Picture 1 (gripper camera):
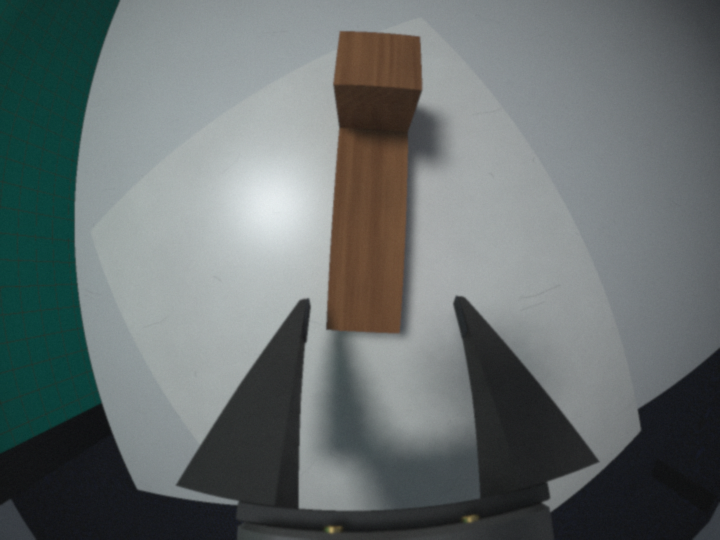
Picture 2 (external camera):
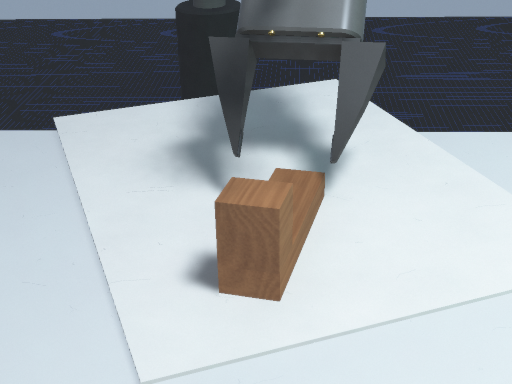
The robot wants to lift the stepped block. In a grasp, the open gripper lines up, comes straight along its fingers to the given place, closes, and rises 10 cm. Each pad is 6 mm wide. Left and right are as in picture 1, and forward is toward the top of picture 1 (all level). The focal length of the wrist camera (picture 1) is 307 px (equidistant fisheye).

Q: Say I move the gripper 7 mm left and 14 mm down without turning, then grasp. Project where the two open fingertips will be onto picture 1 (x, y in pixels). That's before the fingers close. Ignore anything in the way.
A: (300, 298) and (431, 296)

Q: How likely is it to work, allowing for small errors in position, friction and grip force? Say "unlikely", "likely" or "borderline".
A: borderline
